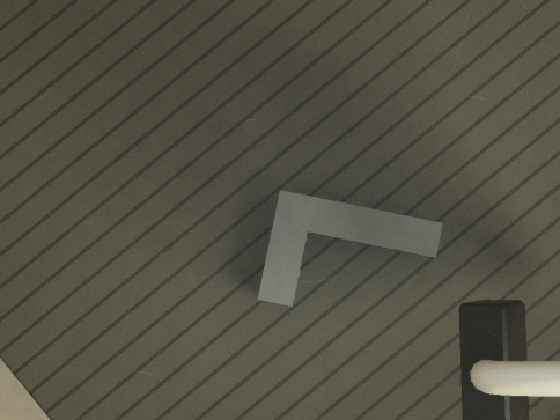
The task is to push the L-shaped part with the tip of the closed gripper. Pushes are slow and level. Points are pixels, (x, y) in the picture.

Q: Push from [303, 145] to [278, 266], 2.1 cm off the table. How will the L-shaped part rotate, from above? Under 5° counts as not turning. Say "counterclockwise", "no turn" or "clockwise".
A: counterclockwise
